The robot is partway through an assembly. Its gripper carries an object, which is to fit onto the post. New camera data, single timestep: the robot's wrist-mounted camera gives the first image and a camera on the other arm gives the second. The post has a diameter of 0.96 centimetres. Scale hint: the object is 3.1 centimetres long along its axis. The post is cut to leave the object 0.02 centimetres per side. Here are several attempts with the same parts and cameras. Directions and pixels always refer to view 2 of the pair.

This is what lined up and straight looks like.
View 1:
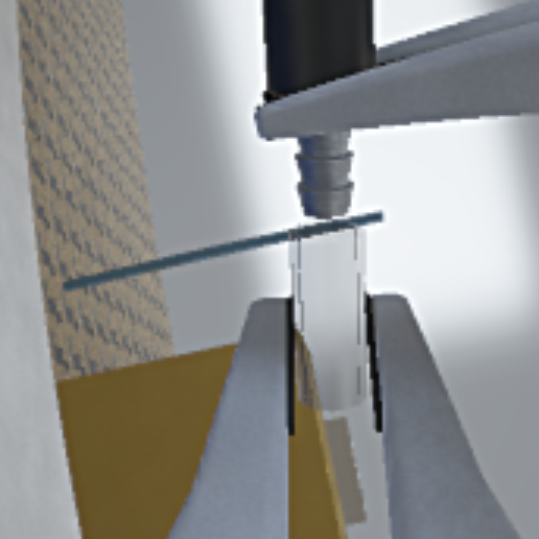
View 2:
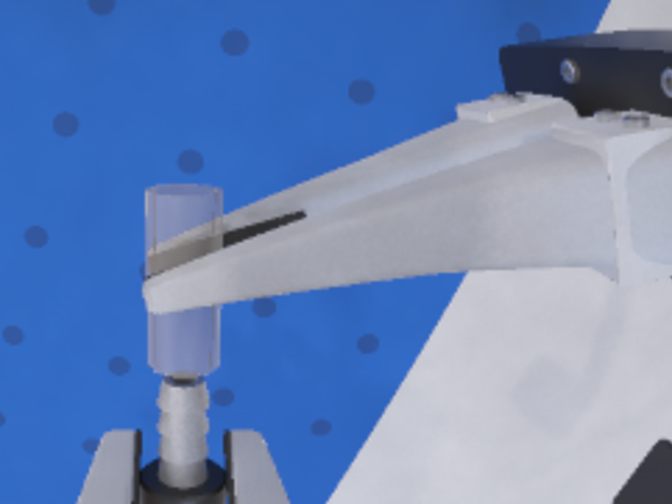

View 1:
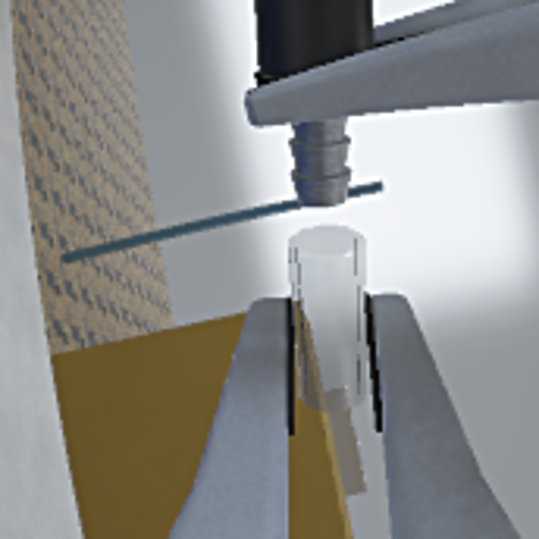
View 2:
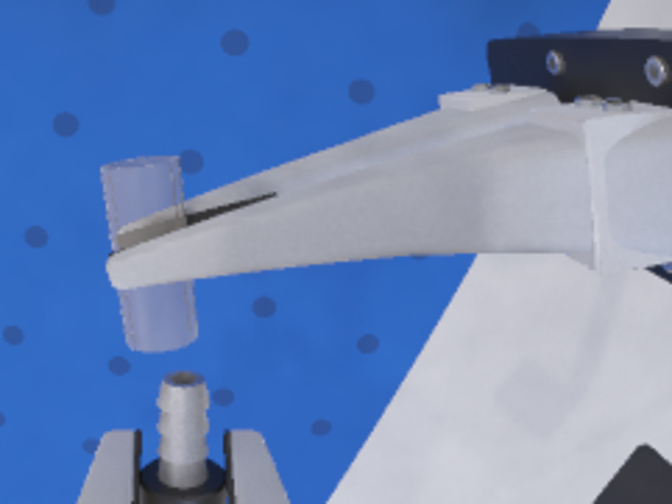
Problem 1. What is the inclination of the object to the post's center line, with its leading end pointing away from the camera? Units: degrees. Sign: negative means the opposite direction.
0
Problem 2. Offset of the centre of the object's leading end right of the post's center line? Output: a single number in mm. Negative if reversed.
-4
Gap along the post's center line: 8 mm

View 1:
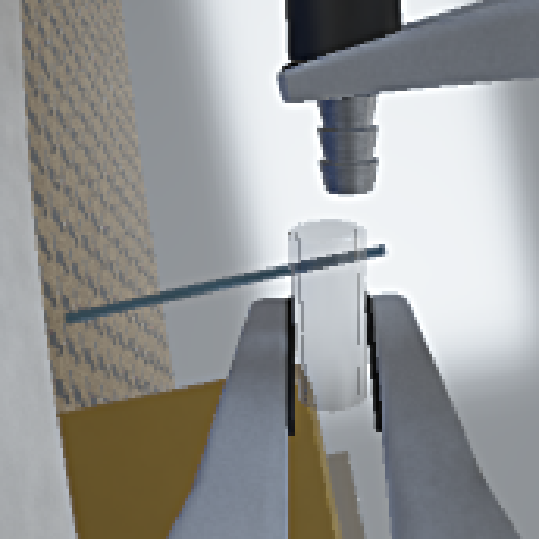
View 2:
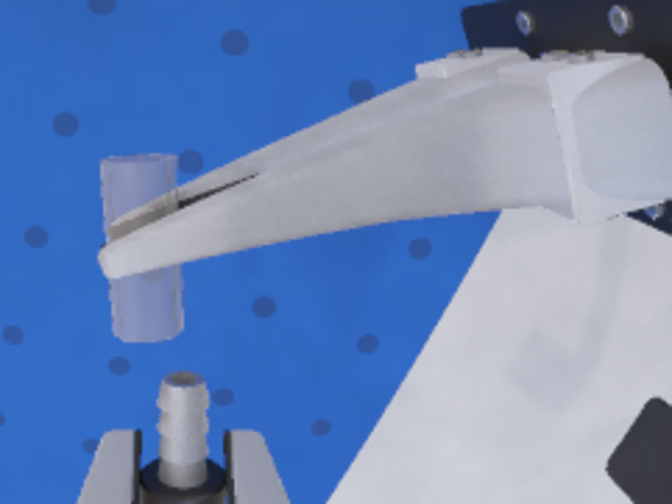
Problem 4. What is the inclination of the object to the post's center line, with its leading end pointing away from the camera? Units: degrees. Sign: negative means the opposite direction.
0
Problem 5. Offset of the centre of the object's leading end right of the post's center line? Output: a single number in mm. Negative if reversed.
-6
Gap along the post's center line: 8 mm

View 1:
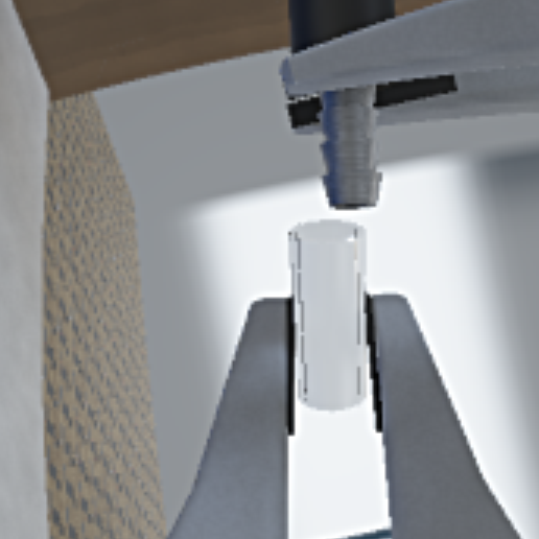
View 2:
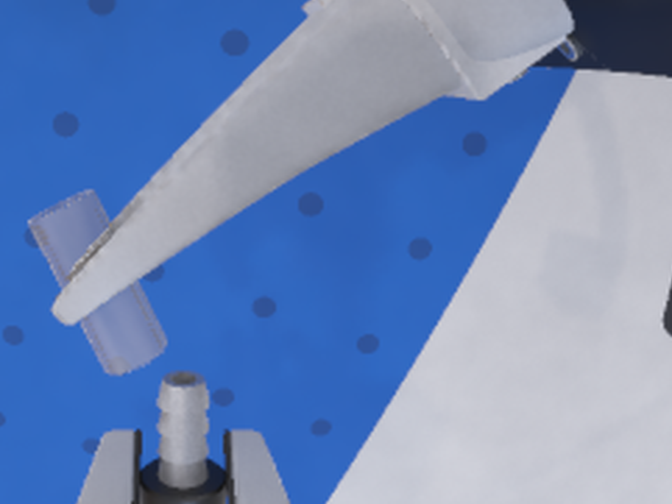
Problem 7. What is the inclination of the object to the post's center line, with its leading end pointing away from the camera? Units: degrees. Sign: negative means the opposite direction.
-1
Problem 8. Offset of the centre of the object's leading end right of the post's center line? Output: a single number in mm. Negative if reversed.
-8
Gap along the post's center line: 3 mm
